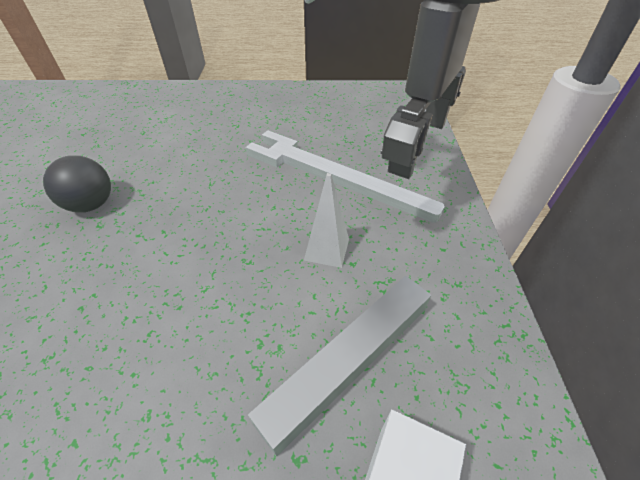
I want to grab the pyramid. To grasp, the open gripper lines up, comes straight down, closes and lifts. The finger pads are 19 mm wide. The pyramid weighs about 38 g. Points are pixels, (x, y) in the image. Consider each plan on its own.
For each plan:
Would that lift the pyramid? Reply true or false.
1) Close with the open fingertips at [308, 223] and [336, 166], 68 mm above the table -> true
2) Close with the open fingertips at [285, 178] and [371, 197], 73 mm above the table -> true
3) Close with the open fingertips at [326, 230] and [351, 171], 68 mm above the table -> true
